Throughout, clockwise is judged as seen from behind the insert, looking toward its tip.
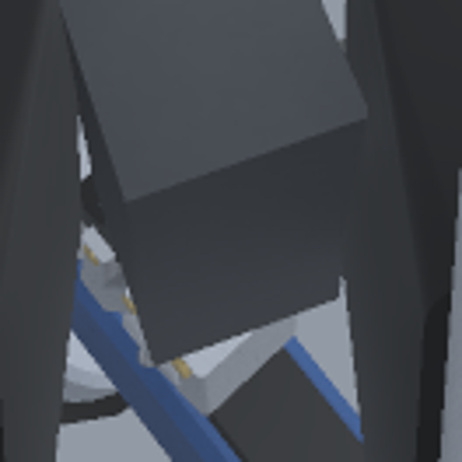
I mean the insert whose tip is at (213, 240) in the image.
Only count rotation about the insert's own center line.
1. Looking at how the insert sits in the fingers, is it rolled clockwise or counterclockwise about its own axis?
counterclockwise
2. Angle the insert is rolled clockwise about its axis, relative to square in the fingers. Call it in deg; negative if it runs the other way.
-20
